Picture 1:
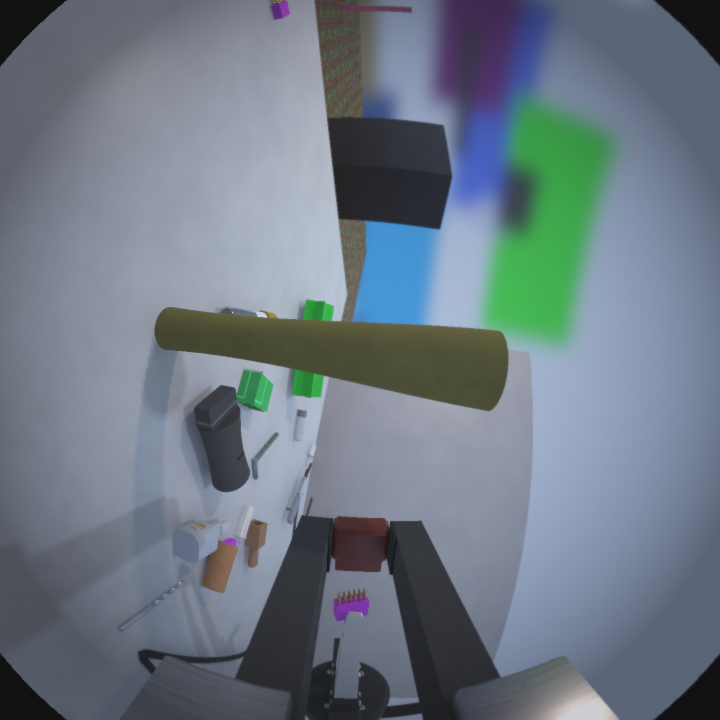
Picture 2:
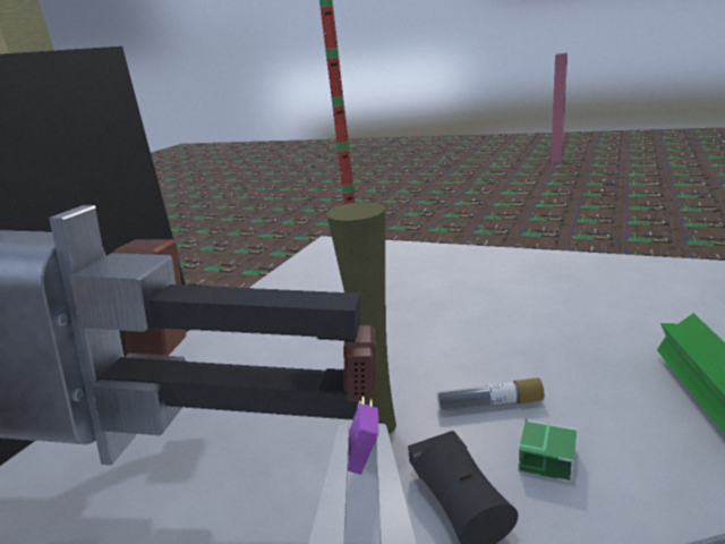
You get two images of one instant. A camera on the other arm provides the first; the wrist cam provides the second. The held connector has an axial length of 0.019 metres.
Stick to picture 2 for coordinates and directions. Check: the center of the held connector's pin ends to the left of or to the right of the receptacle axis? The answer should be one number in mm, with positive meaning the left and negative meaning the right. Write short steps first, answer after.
Leading end at [360, 414], receptacle at [359, 379]
Gap along the axis ≈ 20.4 mm
Pushed straight in, it lands at [360, 382]
Its miss has a component of 1.5 px to the right
Scale that way ≈ 2.68 px/mm
Offset = 1.5 / 2.68 = 0.6 mm
Answer: -0.6
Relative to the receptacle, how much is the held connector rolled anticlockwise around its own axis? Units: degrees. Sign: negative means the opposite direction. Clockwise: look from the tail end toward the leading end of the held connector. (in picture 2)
-19
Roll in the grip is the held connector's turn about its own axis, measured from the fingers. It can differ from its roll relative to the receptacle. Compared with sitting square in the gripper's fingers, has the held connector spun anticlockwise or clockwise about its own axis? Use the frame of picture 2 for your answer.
Clockwise
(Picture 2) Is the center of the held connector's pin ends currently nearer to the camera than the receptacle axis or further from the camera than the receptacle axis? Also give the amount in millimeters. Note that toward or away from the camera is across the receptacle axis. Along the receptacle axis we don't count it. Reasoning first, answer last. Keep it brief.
Picture 2: leading end at [360, 414], receptacle at [359, 379]
Picture 1: leading end at [352, 592], receptacle at [357, 565]
Let g be the gap along the axis, d the offset away from picture 2's camera, and s the offset to the right in picture 2
s ≈ 0.6 mm
In picture 2 it looks 11.6 mm out along the axis: 0.52 g + 0.85 d = 11.6
In picture 1 it looks 14.5 mm out along the axis: 0.73 g + 0.05 d - 0.68 s = 14.5
Solving: g = 20.3 mm, d = 1.2 mm
Answer: Further, 1.2 mm
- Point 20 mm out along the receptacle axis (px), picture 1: [354, 593]
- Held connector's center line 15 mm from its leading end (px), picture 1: [350, 610]
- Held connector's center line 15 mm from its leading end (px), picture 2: [360, 443]
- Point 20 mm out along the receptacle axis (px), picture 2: [359, 411]
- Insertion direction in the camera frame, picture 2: [0.00, -0.34, 0.94]
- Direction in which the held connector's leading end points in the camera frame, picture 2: [0.00, -0.34, 0.94]
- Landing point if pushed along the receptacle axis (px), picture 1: [355, 564]
